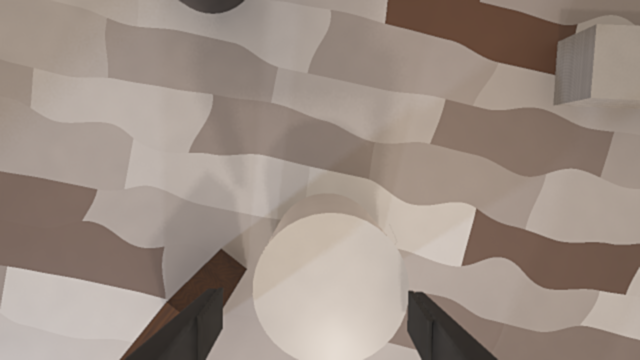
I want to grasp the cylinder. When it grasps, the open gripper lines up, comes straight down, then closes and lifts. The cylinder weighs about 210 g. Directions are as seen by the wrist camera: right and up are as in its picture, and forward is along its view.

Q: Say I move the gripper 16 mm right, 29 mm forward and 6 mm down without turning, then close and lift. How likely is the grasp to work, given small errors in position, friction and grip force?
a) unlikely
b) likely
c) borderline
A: a

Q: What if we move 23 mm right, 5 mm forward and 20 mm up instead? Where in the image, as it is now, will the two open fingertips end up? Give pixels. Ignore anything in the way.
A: (286, 252) and (465, 255)
